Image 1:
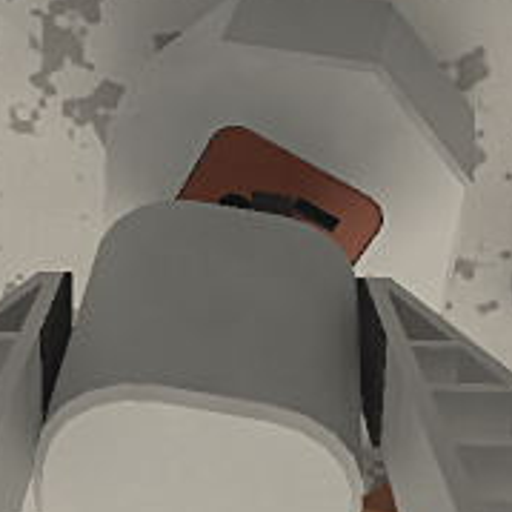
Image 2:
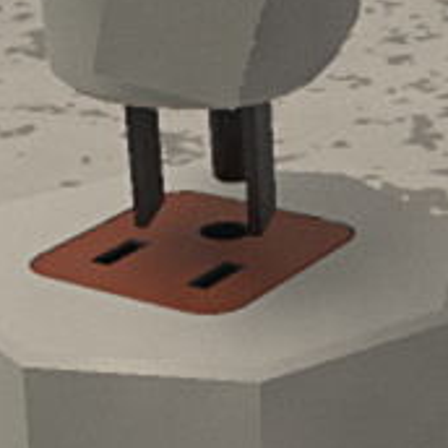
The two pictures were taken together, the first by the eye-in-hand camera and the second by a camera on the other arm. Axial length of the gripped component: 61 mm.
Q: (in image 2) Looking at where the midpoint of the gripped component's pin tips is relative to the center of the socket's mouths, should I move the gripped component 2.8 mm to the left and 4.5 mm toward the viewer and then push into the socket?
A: No. Swing the gripped component's back end 6 deg away from the viewer, pivoting on its leading end. Roll it 19 deg clockwise, as seen from its back end. Then make that move, and push it straight in.
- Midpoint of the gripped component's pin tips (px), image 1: (232, 225)
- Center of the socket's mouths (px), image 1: (267, 228)
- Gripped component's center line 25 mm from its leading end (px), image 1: (219, 320)
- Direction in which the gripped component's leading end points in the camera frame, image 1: [0.10, -0.55, 0.83]
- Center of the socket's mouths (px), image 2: (195, 247)
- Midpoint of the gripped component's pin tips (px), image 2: (219, 199)
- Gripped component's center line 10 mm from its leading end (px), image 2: (213, 117)
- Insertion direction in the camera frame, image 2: [0.02, 0.93, 0.38]
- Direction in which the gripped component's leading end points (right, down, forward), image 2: [0.04, 0.88, 0.47]
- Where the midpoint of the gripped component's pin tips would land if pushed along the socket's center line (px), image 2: (220, 231)
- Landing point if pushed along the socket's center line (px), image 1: (236, 213)
